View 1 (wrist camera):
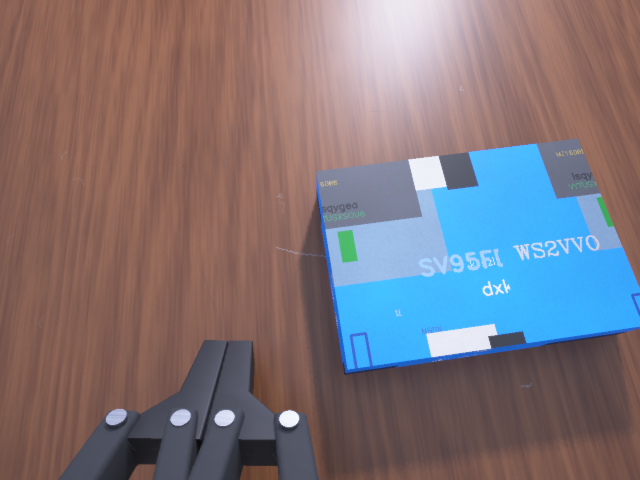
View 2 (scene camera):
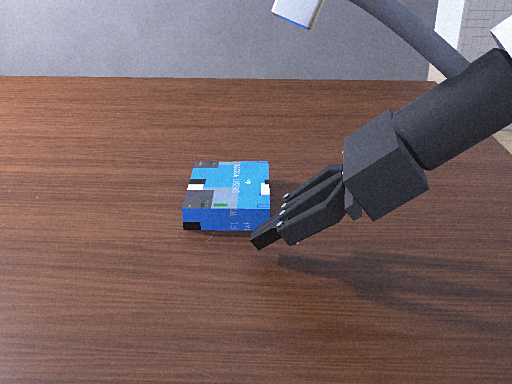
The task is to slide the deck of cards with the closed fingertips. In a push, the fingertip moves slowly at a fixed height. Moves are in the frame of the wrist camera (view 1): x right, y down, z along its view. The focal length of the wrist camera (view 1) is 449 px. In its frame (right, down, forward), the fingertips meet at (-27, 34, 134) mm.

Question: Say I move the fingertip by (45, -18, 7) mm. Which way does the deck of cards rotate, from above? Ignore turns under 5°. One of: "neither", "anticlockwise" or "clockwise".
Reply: neither

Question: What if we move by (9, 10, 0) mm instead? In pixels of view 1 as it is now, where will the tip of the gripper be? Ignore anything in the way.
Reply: (258, 386)

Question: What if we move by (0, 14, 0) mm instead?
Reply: (229, 399)
